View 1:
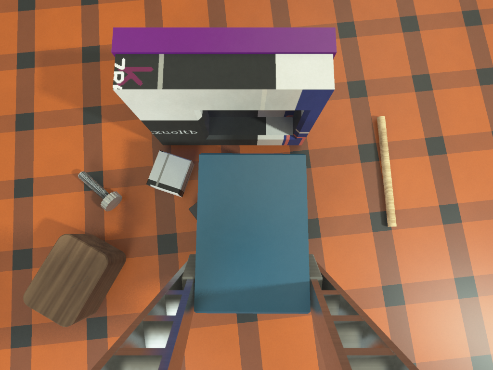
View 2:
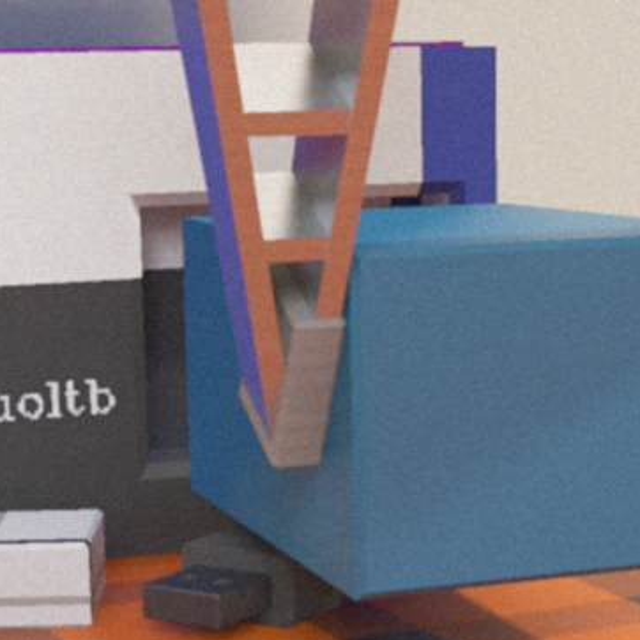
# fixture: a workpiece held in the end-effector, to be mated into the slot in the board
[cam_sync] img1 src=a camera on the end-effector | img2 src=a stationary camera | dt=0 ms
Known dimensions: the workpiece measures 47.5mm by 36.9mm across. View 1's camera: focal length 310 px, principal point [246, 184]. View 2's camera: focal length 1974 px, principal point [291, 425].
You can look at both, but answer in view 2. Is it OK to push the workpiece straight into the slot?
Yes. It's lined up and straight, so push it straight in.
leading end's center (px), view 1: [251, 162]
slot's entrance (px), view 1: [251, 126]
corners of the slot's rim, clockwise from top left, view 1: [199, 112], [305, 112], [293, 138], [208, 138]
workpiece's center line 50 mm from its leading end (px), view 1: [251, 265]
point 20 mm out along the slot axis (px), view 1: [251, 164]
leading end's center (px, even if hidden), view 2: [349, 342]
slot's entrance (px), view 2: [305, 328]
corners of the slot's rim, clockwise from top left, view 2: [142, 207], [453, 194], [456, 440], [151, 466]
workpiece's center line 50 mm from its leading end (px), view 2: [496, 390]
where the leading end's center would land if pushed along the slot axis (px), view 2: [305, 328]
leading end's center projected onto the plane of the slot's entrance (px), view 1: [251, 126]
